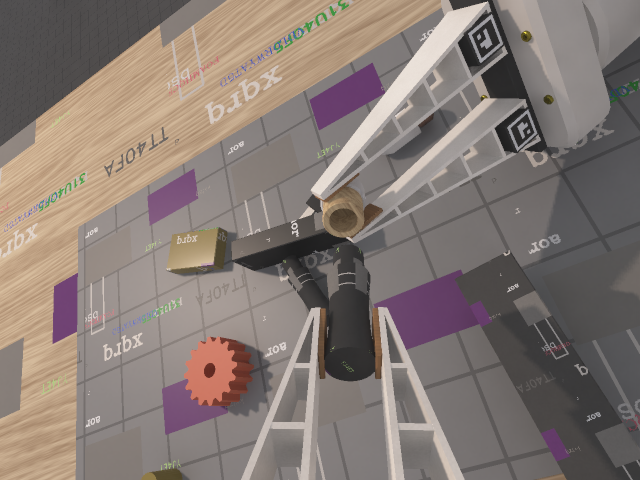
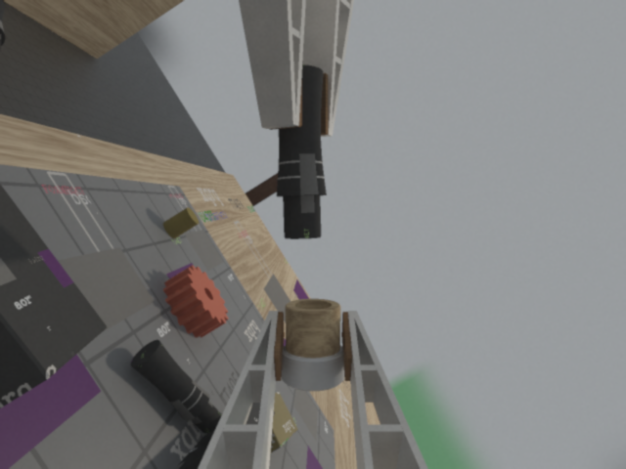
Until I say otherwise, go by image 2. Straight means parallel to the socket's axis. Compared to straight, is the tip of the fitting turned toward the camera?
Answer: Yes

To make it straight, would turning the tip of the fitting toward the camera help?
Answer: No

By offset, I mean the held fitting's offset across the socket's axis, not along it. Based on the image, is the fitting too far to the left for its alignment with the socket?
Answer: Yes

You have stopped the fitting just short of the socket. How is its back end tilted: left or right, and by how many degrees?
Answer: Left, 2°

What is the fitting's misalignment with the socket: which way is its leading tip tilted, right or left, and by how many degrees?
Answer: Right, 2 degrees

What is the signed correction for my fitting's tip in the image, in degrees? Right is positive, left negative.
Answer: -2°
